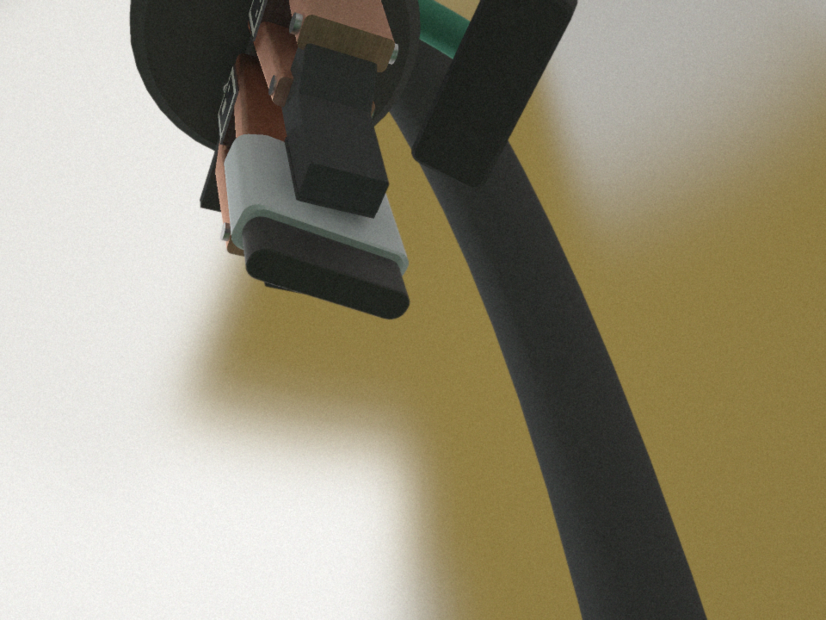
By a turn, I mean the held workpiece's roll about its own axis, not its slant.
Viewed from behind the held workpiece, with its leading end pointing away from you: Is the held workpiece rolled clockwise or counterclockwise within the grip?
counterclockwise

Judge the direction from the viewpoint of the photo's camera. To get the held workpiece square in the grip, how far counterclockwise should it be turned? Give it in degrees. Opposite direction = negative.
7
